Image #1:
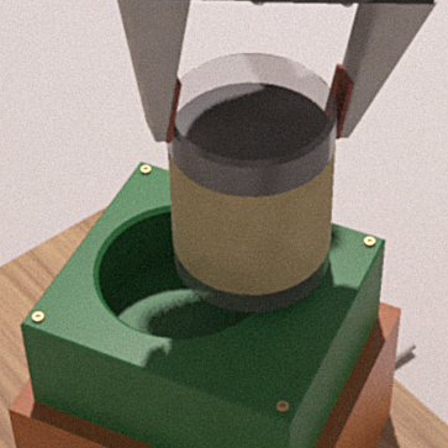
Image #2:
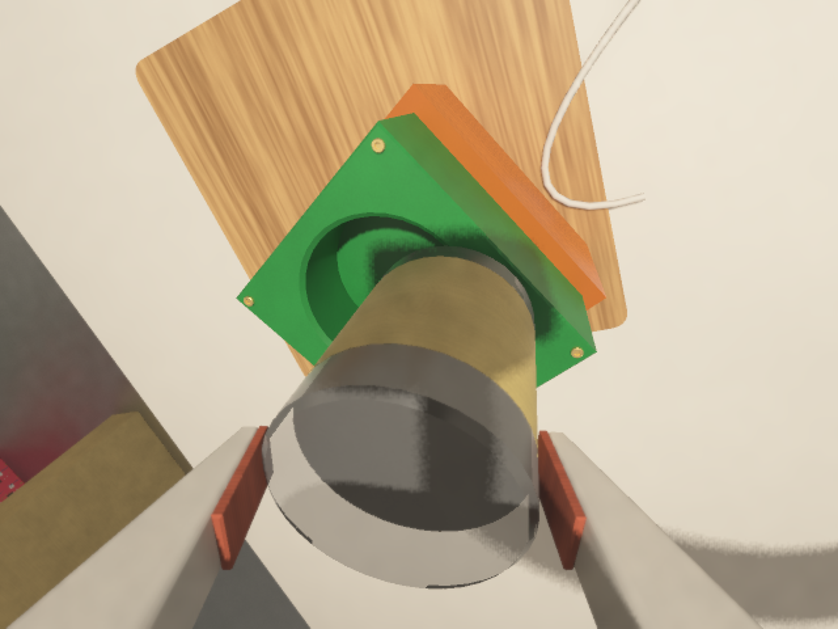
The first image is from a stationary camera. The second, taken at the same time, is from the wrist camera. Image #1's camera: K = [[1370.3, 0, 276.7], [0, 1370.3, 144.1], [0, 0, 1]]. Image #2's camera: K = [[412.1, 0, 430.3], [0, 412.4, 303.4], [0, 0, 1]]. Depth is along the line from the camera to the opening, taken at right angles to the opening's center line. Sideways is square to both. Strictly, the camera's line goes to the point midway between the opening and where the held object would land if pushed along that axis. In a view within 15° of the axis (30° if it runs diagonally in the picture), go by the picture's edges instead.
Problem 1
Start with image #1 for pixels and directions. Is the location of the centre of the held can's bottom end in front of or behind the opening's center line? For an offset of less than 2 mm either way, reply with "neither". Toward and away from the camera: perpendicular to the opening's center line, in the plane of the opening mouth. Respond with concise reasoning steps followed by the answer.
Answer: Image #1: leading end at (252, 255), opening at (183, 268)
Image #2: leading end at (451, 321), opening at (383, 302)
Let g be the gap along the axis, d the offset away from image #1's camera, and s the offset to the right in image #1
s ≈ 29.1 mm
In image #1 it looks 3.7 mm out along the axis: 0.67 g + 0.75 d - 0.03 s = 3.7
In image #2 it looks -8.9 mm out along the axis: 0.54 g - 0.81 d - 0.22 s = -8.9
Solving: g = 1.9 mm, d = 4.4 mm
Final answer: behind

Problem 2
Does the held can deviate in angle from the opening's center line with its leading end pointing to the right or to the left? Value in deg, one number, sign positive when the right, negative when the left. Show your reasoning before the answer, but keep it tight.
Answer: Leading end at (252, 255)
50 mm back along its center line: (251, 171)
If it were straight, that would be at (251, 171)
The difference has a component of 0.0 px to the left
At about 2.5 px/mm, that's 0.0 / 2.5 = 0.0 mm
Its back end leans asin(0.0 / 50) = 0° that way
Final answer: 0
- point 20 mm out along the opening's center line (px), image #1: (181, 236)
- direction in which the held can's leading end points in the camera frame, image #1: [-0.01, 0.73, 0.68]
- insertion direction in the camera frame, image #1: [-0.01, 0.73, 0.68]
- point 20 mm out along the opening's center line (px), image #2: (367, 326)
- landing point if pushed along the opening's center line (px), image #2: (452, 319)
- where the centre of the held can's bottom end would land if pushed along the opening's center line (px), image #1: (252, 258)
